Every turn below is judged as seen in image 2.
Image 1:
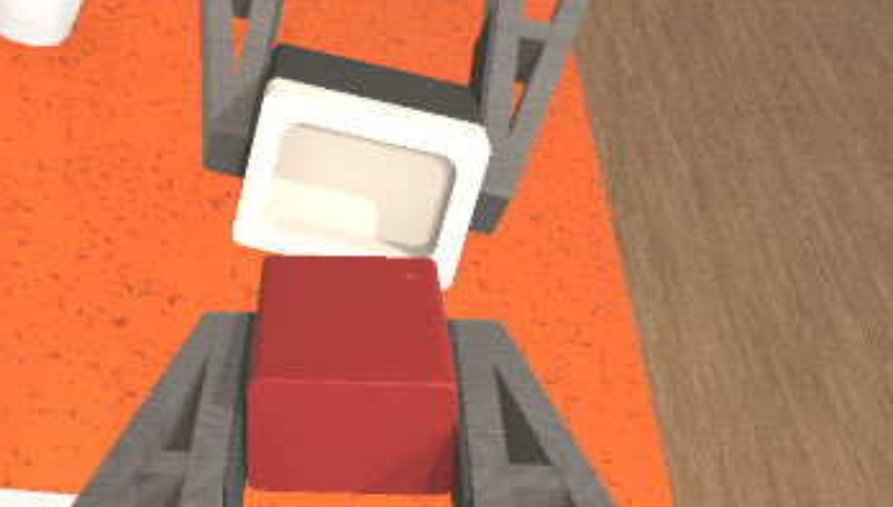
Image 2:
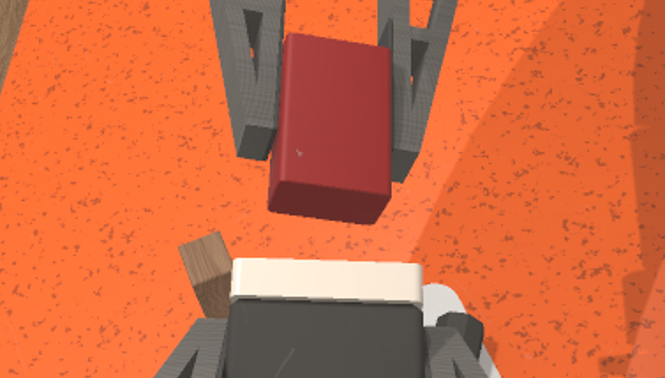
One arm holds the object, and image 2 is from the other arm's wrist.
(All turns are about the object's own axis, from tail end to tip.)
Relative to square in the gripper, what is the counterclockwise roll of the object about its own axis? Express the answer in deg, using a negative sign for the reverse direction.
0
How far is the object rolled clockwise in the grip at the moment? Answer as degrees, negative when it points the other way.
0
